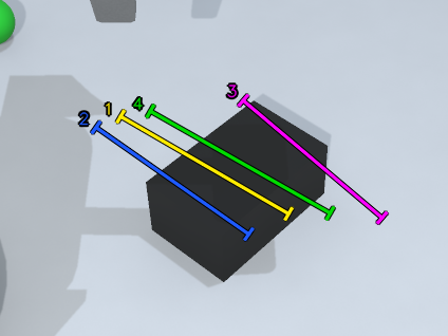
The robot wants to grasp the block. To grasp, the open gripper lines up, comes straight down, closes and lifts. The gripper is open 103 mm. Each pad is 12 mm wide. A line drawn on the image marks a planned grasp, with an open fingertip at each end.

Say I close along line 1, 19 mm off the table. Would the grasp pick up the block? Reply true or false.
true
